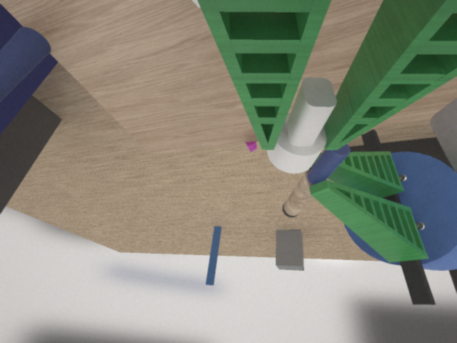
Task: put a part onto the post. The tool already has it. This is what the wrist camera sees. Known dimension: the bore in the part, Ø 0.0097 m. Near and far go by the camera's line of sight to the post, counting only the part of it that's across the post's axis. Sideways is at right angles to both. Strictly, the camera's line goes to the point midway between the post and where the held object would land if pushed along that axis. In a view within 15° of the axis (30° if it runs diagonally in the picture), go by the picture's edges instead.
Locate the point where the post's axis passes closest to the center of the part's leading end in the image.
[340, 146]
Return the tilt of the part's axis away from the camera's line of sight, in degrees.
36 degrees
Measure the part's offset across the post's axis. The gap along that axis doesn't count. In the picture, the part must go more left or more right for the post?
More right
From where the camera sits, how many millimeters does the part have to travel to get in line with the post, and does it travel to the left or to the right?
16 mm, to the right
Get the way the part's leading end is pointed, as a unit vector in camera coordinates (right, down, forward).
[-0.03, 0.48, 0.88]
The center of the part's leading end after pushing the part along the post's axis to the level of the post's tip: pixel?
[290, 153]
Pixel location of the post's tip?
[340, 147]
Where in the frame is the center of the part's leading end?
[290, 152]
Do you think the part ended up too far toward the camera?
Yes
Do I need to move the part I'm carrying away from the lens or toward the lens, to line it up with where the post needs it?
I need to move it away from the lens.
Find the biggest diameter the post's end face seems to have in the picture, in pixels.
19 px
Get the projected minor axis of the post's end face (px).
14 px
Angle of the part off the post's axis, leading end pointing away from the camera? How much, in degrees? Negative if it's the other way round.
-1
